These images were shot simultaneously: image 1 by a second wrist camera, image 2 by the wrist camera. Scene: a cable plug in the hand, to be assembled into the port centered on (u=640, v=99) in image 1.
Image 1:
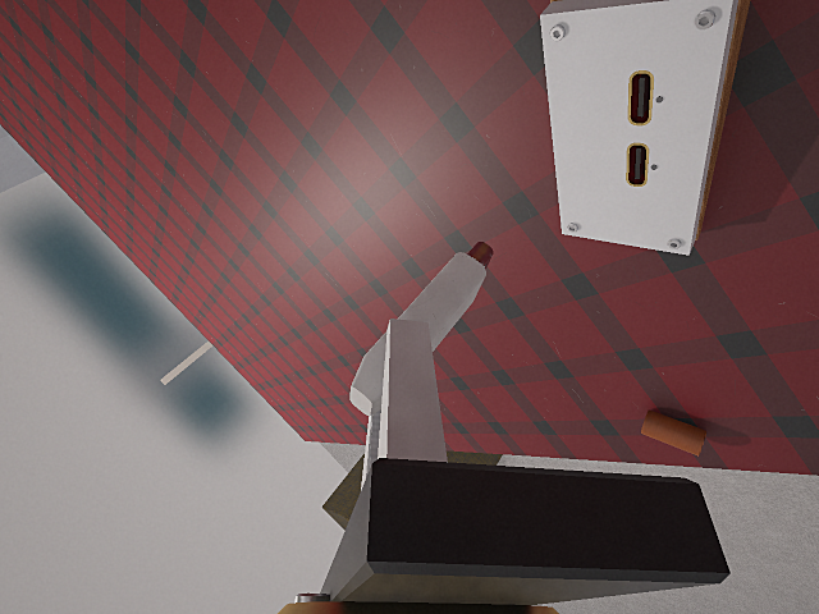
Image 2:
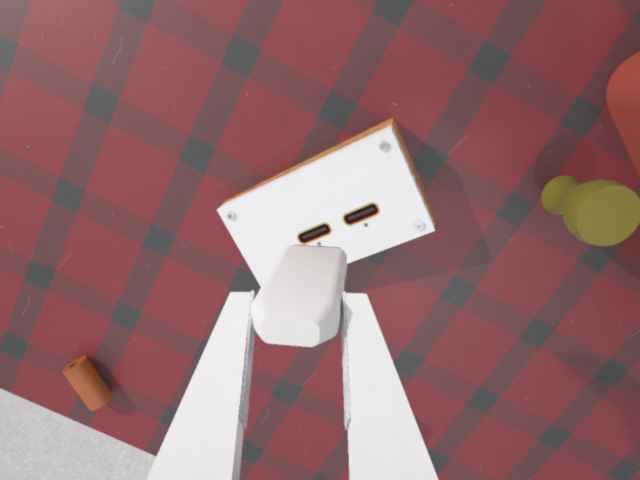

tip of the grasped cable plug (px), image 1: (479,262)
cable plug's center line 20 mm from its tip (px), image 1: (435,313)
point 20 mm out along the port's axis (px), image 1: (618,135)
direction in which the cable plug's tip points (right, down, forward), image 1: [0.60, -0.65, 0.47]
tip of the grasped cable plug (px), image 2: (316,253)
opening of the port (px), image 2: (360,214)
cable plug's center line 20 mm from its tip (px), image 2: (308,278)
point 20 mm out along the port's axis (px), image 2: (356,229)
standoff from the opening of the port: 79.1 mm
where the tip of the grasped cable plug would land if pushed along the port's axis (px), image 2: (347,184)
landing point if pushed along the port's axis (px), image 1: (589,98)
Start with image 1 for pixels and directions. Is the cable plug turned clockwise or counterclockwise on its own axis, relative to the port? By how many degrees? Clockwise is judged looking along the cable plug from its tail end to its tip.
27.4° clockwise
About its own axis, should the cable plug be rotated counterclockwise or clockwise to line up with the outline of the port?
counterclockwise
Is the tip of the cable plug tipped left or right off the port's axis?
right
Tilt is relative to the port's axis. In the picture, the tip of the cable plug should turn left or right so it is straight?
left
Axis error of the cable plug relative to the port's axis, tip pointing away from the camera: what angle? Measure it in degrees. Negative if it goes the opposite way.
3.3
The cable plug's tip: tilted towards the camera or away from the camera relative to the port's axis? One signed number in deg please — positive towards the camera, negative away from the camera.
-3.3
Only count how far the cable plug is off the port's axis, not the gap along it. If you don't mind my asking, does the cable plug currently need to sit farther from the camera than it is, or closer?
closer
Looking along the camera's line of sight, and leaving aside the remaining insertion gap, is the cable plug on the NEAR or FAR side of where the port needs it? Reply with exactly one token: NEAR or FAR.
FAR
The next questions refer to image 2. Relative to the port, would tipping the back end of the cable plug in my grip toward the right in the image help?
No
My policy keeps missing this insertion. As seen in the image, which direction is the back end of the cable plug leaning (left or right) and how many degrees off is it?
Right, 2.1 degrees
